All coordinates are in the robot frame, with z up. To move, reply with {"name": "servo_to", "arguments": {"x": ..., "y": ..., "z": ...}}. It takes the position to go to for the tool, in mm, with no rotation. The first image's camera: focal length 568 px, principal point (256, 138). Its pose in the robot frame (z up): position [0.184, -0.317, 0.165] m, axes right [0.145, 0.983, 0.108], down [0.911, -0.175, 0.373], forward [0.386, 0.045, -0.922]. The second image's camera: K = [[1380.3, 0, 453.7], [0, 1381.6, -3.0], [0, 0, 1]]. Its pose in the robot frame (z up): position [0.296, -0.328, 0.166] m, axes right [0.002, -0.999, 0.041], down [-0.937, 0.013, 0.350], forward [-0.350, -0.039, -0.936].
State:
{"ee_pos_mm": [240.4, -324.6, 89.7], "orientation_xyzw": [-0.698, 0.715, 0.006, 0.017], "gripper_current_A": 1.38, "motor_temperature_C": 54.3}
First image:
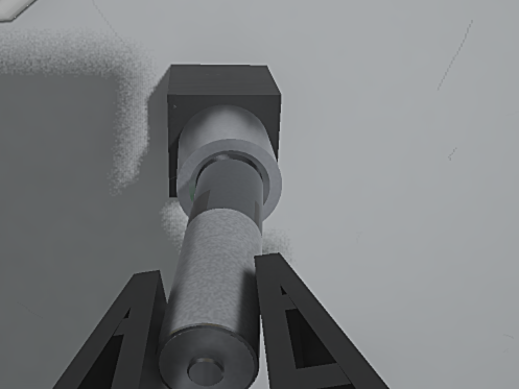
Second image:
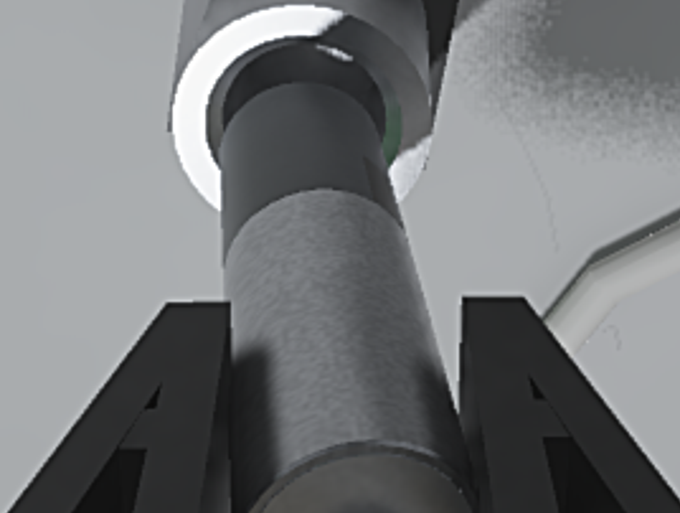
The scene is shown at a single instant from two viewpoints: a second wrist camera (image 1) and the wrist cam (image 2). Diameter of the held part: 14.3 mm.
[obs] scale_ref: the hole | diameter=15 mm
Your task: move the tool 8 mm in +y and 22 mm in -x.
{"name": "servo_to", "arguments": {"x": 218.4, "y": -316.6, "z": 89.7}}

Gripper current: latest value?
1.38 A
